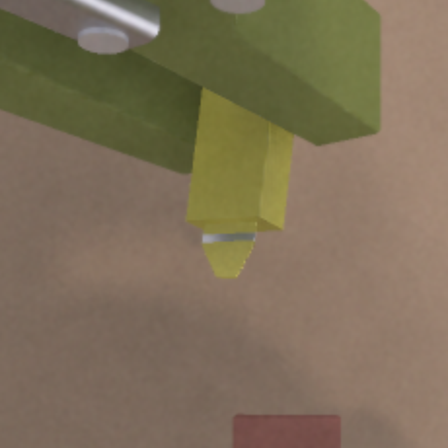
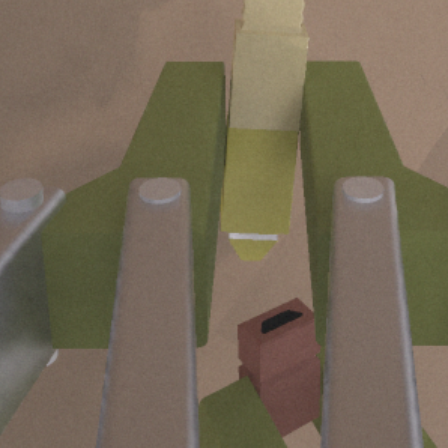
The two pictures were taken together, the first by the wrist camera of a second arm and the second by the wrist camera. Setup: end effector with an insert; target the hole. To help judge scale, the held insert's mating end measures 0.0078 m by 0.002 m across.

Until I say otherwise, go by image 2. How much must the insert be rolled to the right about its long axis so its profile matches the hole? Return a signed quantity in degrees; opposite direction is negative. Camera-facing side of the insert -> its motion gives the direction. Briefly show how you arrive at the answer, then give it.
Across its leading end, its midline runs from (241, 258) to (260, 259)
Matched to the hole, that would run from (242, 261) to (258, 256)
So it's rolled about 31° to the left
So: 31
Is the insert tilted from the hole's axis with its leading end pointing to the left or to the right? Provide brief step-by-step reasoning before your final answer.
Leading end at (250, 259)
30 mm back along its center line: (265, 86)
If it were straight, that would be at (248, 90)
The difference has a component of 17.8 px to the right
At about 6.54 px/mm, that's 17.8 / 6.54 = 2.7 mm
Its back end leans asin(2.7 / 30) = 5° that way, so its leading end points to the left
So: left
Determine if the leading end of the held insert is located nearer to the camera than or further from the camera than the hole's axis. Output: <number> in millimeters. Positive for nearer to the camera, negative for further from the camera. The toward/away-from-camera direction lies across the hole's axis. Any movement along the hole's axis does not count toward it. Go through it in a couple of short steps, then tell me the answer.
Image 2: leading end at (250, 259), hole at (279, 320)
Image 1: leading end at (228, 277), hole at (287, 417)
Let g be the gap along the axis, d the offset away from image 2's camera, and s the offset to the right in image 2
s ≈ -4.8 mm
In image 2 it looks 9.3 mm out along the axis: 0.77 g + 0.63 d + 0.01 s = 9.3
In image 1 it looks 17.1 mm out along the axis: 1.0 g - 0.08 d + 0.05 s = 17.1
Solving: g = 16.9 mm, d = -5.8 mm
So: 5.8
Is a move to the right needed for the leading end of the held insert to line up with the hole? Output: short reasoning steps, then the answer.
Leading end at (250, 259), hole at (279, 320)
Gap along the axis ≈ 16.9 mm
Pushed straight in, it lands at (252, 344)
Its miss has a component of 27.6 px to the left
Scale that way ≈ 5.79 px/mm
Offset = 27.6 / 5.79 = 4.8 mm
So: yes
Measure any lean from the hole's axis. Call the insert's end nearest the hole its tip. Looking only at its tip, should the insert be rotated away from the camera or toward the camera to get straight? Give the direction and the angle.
Away from the camera, 3°
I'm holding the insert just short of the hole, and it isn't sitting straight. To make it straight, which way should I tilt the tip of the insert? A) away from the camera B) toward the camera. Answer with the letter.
A
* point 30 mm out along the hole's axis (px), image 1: (287, 180)
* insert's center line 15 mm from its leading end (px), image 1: (242, 159)
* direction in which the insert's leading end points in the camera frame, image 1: [-0.11, 0.99, -0.10]
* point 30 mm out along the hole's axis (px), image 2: (278, 169)
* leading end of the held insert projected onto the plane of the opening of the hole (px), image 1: (226, 414)
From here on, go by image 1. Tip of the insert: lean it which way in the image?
Right
